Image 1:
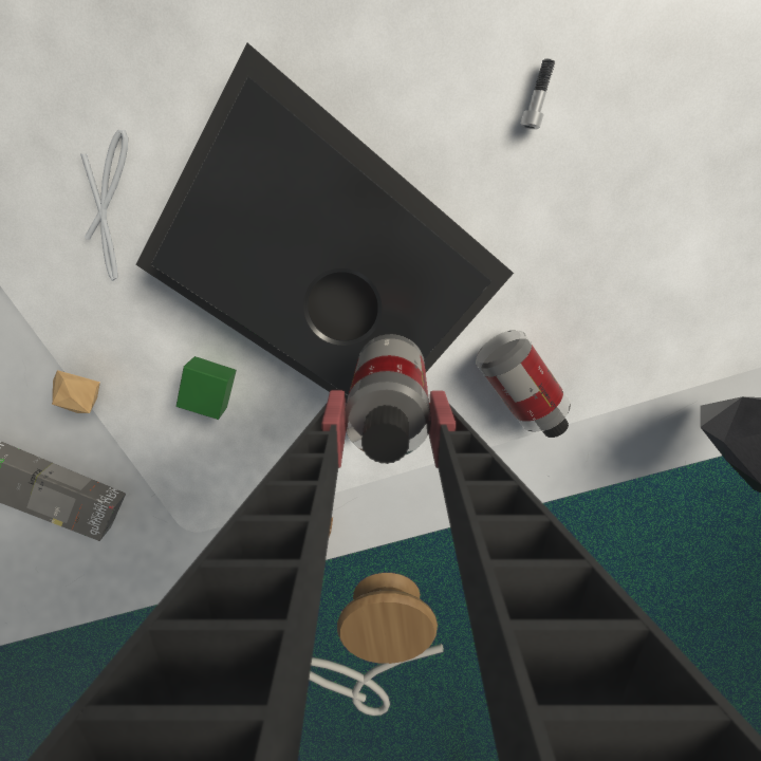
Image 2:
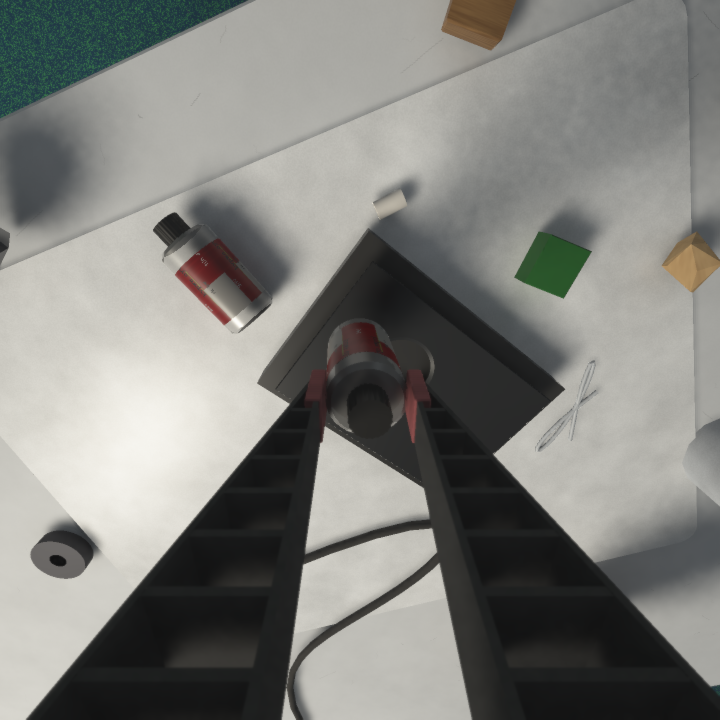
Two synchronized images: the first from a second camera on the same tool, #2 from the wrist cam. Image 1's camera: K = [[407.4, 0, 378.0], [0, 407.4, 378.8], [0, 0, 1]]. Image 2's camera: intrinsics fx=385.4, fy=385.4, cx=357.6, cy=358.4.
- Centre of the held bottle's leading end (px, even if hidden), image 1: [390, 364]
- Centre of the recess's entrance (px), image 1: [342, 308]
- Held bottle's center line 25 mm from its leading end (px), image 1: [389, 387]
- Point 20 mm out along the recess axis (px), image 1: [339, 319]
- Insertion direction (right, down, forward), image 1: [0.00, -0.41, 0.91]
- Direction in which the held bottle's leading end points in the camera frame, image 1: [0.06, -0.41, 0.91]
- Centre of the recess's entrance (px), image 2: [400, 369]
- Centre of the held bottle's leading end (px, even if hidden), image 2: [359, 346]
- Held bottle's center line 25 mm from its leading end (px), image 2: [362, 367]
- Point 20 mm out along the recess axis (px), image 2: [404, 385]
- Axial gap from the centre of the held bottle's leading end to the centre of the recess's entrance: 0.020 m
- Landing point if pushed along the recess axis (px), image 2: [358, 333]
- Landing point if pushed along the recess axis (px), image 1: [389, 349]
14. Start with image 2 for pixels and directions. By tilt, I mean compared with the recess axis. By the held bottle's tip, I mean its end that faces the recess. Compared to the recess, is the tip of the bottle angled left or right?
Left.
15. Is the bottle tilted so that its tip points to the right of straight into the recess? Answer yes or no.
no
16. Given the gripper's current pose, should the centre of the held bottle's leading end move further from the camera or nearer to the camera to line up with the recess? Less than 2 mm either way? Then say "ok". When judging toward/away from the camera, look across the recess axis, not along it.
Further
